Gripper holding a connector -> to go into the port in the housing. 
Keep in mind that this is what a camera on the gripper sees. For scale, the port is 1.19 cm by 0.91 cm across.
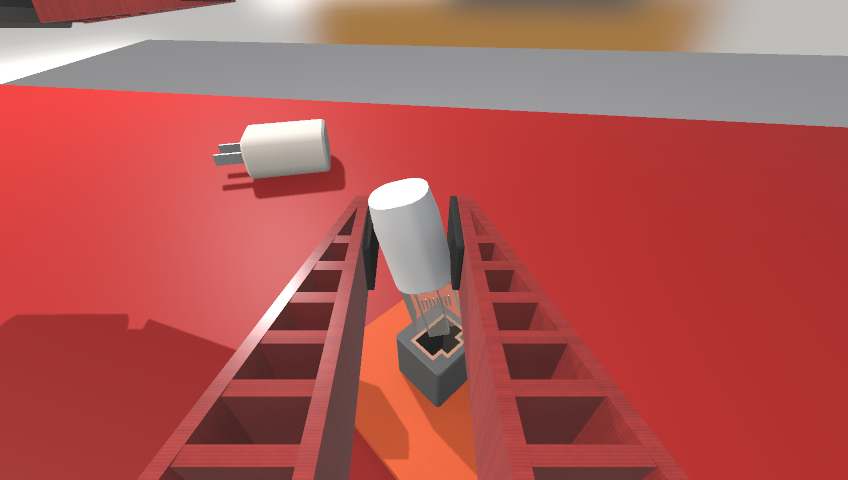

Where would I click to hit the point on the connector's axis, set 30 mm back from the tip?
(408, 224)
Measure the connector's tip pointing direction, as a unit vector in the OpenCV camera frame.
[0.25, 0.78, 0.57]
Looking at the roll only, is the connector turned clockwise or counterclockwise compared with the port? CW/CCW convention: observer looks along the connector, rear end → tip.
Clockwise
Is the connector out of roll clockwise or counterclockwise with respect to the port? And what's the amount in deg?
Clockwise, 43°
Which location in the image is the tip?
(438, 318)
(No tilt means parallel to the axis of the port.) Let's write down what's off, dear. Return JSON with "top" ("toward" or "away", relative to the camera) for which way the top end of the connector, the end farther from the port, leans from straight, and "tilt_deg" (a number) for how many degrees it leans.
{"top": "away", "tilt_deg": 2}
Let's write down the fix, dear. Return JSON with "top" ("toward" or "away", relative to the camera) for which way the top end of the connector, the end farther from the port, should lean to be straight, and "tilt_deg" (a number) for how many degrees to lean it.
{"top": "toward", "tilt_deg": 2}
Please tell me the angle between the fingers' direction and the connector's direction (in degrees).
94°
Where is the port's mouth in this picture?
(439, 335)
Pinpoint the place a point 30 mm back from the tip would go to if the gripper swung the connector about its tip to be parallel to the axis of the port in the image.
(441, 225)
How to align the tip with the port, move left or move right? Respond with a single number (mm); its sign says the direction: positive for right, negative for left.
0
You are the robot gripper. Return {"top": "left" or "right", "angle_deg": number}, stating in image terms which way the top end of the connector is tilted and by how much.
{"top": "left", "angle_deg": 13}
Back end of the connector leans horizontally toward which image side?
Left
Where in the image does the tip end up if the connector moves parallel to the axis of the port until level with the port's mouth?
(437, 345)
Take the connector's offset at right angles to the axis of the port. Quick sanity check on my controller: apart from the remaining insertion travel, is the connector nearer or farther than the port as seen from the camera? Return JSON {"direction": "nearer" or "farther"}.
{"direction": "nearer"}
